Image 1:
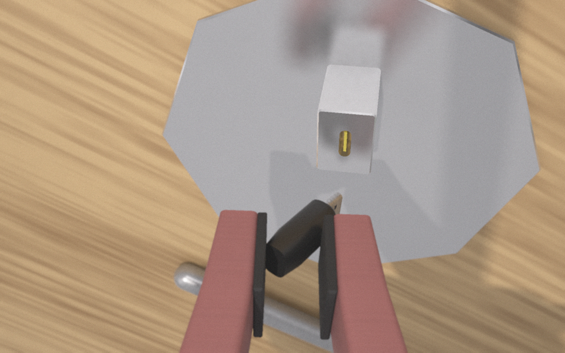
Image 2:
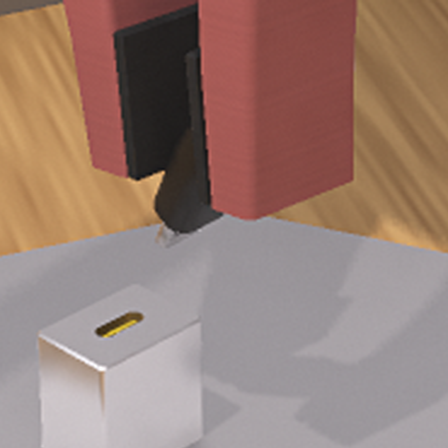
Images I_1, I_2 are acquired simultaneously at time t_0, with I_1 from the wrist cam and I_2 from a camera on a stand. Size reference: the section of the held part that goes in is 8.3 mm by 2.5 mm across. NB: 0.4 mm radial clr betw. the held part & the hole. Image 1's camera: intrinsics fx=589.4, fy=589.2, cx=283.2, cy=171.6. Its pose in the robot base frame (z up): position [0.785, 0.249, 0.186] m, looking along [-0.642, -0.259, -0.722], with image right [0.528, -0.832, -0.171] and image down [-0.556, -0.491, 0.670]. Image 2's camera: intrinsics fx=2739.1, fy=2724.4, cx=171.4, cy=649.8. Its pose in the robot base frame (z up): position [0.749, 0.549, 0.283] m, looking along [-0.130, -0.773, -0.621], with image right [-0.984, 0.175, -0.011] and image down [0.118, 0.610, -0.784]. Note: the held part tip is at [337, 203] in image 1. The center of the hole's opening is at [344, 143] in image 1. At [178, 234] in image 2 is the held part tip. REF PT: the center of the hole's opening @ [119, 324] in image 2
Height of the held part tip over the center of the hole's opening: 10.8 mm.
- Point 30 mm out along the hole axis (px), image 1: [332, 226]
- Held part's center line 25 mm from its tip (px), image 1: [280, 255]
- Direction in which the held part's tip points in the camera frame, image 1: [0.61, -0.46, 0.65]
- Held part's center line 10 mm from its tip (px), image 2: [193, 195]
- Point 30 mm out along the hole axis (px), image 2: [114, 146]
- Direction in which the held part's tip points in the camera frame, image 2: [-0.23, 0.44, 0.87]
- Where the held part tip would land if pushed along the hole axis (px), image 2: [179, 295]
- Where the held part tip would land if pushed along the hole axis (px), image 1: [341, 176]
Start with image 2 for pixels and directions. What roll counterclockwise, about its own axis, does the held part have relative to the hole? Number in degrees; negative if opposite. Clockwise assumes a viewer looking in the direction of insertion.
-4
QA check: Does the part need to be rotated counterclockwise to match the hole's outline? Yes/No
Yes
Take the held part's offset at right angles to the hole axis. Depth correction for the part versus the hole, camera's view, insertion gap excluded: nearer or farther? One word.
nearer
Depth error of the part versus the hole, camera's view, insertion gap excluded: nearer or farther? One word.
farther
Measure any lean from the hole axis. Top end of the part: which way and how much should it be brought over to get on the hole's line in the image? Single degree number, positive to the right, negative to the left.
-13°
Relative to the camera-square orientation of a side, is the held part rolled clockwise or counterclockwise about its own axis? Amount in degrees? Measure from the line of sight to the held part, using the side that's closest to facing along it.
Clockwise, 34°
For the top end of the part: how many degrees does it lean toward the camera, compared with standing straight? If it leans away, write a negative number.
+25°
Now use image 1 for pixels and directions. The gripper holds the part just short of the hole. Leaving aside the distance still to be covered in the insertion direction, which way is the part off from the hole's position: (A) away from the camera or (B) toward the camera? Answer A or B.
A
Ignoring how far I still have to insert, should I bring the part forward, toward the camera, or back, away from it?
I should bring it forward.
